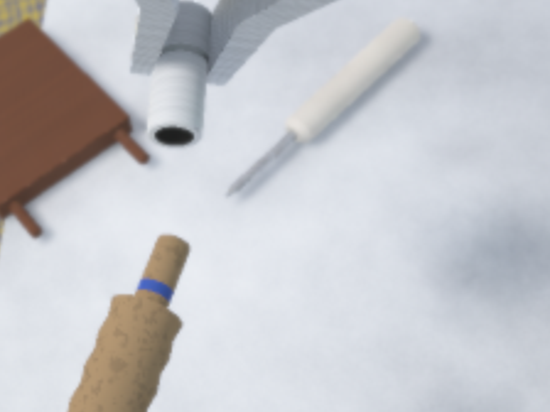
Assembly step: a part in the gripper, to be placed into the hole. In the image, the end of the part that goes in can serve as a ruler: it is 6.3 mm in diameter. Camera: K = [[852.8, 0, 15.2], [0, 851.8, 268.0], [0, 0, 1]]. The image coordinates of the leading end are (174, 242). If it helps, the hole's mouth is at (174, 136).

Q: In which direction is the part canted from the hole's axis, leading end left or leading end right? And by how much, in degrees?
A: 15° right
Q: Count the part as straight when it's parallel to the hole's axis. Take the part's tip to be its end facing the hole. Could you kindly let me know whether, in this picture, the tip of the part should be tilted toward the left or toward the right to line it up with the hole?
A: The tip should be tilted toward the left.
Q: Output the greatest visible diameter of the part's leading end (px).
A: 35
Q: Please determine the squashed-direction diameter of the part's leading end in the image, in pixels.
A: 14
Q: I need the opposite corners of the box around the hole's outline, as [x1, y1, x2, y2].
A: [154, 127, 193, 145]
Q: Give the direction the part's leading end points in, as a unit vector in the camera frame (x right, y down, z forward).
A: [0.40, -0.86, 0.32]
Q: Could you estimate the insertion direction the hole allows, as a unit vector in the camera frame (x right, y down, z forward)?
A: [0.14, -0.94, 0.32]
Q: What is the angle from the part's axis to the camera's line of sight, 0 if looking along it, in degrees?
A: 66
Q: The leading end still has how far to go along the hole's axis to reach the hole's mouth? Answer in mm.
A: 20.9 mm
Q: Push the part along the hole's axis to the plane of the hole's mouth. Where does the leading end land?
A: (183, 139)
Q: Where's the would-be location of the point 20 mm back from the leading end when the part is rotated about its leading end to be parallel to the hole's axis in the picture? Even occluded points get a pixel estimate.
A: (165, 350)
